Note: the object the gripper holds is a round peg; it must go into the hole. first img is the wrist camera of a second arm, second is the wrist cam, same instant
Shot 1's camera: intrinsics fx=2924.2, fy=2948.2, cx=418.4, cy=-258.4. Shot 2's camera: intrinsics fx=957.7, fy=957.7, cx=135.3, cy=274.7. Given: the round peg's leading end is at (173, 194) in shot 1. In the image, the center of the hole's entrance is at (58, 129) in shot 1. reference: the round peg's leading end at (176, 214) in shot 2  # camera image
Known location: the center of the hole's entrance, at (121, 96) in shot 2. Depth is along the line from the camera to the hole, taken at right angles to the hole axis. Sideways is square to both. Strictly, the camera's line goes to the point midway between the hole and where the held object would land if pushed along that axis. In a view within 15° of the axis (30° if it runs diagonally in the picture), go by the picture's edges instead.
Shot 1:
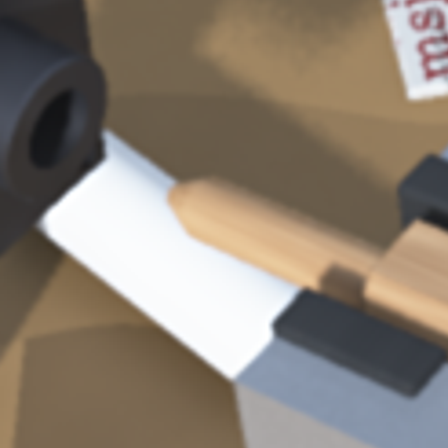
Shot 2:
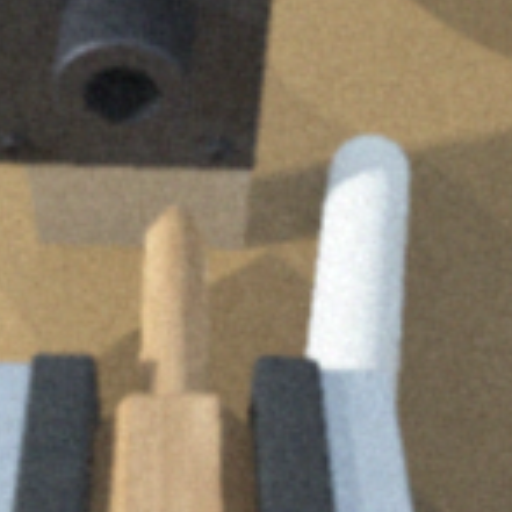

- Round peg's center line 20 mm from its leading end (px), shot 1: (317, 258)
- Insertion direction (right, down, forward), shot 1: [-0.80, -0.34, 0.49]
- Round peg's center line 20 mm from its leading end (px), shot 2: (174, 345)
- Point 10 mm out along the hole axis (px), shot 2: (115, 157)
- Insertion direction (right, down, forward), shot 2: [0.06, -0.81, 0.58]
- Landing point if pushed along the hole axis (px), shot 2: (179, 158)
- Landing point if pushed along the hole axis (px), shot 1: (110, 160)
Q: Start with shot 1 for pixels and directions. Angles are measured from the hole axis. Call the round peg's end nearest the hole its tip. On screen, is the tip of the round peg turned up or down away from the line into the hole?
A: down
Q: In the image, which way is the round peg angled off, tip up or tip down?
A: Tip down
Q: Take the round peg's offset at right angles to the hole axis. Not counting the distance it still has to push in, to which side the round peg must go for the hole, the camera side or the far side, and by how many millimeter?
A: To the camera side, 12.8 mm.
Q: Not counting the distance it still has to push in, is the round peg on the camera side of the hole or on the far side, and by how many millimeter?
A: On the far side, 12.8 mm.
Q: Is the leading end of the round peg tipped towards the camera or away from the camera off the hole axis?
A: Away
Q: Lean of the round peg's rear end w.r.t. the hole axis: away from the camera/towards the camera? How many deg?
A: 2.6° towards
